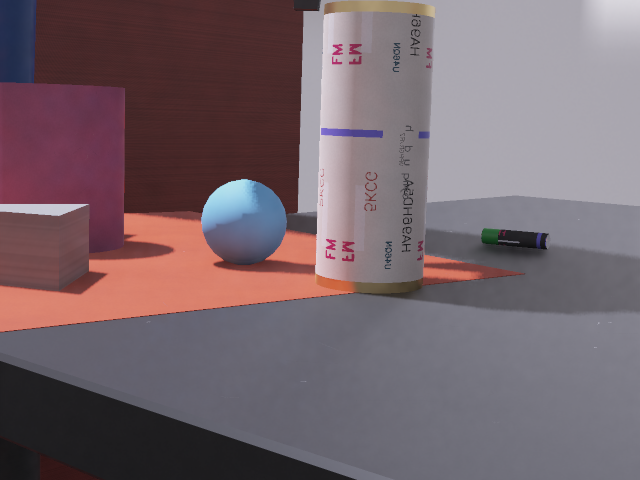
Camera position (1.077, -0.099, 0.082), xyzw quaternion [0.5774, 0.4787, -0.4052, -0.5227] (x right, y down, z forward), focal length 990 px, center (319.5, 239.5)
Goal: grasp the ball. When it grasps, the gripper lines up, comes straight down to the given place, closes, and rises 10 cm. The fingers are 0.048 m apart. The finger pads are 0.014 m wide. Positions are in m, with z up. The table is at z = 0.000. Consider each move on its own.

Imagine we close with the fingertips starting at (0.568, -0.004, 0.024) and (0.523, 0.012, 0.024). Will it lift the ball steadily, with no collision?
No.

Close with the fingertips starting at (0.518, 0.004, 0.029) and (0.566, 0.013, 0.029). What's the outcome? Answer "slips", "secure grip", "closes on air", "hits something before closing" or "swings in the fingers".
hits something before closing
